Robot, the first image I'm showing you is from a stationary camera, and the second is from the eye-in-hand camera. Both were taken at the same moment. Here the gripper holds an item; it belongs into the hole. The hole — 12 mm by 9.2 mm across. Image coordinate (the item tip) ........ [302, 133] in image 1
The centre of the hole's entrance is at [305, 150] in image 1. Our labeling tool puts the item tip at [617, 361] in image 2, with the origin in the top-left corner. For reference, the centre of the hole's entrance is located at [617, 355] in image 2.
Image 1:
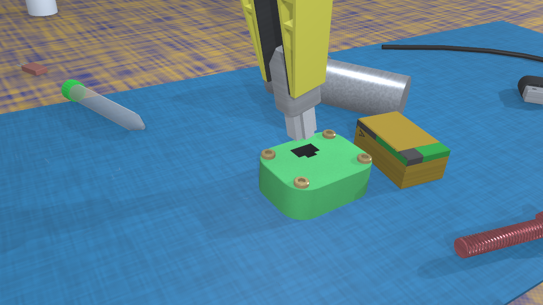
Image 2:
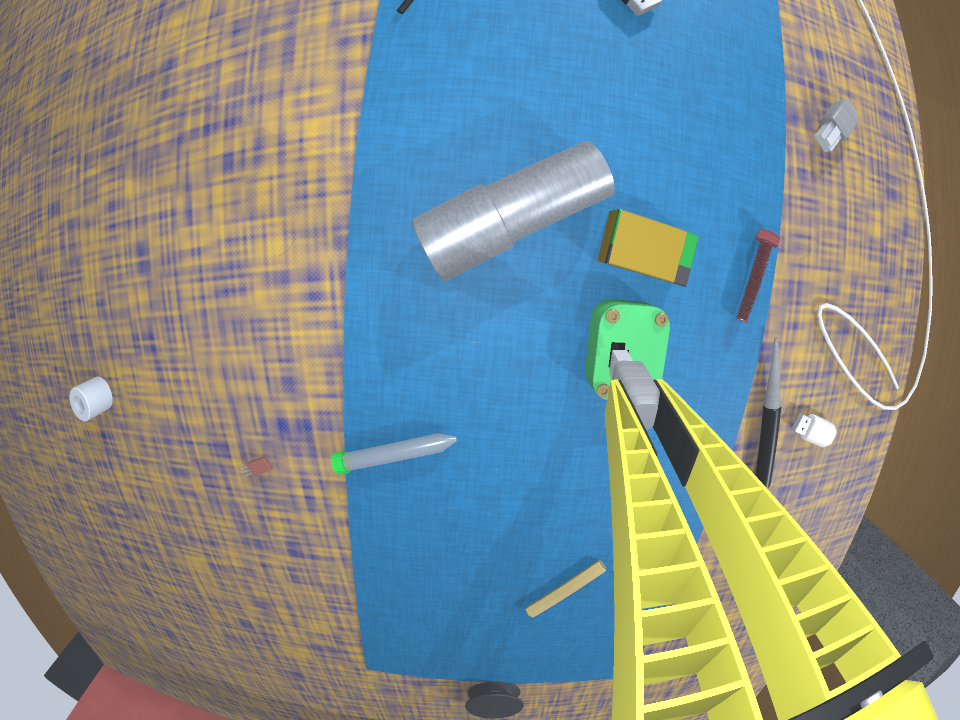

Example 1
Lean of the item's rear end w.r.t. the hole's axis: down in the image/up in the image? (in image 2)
Down

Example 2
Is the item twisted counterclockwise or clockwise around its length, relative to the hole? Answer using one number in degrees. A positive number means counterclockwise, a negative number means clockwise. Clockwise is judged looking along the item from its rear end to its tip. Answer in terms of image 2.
3

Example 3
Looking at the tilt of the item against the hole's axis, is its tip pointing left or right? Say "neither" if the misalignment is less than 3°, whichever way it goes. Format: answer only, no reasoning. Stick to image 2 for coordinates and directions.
neither

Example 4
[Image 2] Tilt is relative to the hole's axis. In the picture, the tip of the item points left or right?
right

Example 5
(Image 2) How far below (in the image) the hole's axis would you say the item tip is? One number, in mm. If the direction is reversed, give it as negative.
1
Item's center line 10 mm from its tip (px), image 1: [299, 114]
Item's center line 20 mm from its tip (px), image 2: [629, 385]
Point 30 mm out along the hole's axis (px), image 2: [639, 375]
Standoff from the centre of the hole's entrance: 8 mm
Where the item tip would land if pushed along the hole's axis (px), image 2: [612, 356]
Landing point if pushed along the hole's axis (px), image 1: [300, 148]
